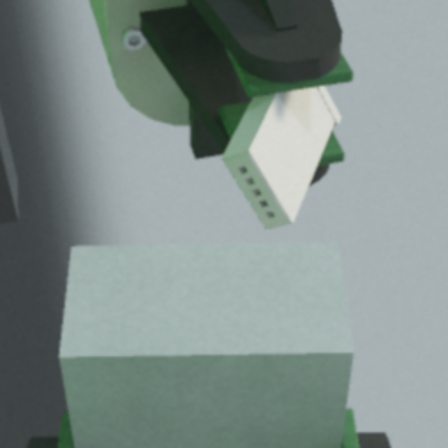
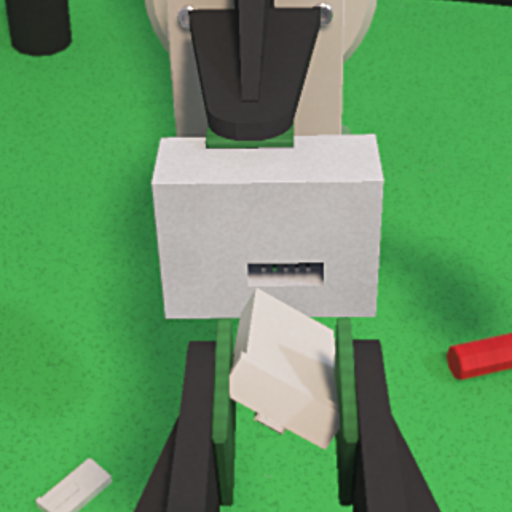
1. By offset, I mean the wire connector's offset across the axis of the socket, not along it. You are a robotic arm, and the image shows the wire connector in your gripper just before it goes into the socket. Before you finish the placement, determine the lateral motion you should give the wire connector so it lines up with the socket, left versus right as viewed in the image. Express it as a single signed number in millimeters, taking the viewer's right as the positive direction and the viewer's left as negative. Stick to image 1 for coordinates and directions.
-12 mm
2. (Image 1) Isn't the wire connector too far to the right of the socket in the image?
Yes
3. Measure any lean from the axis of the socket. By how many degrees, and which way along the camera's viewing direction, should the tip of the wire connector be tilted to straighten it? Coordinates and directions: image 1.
1.6° away from the camera
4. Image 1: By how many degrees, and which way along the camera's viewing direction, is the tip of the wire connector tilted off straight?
1.6° toward the camera
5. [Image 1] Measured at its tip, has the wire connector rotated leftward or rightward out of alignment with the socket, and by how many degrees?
Leftward, 18.8°
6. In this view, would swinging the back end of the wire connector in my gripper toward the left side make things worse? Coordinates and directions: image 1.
No
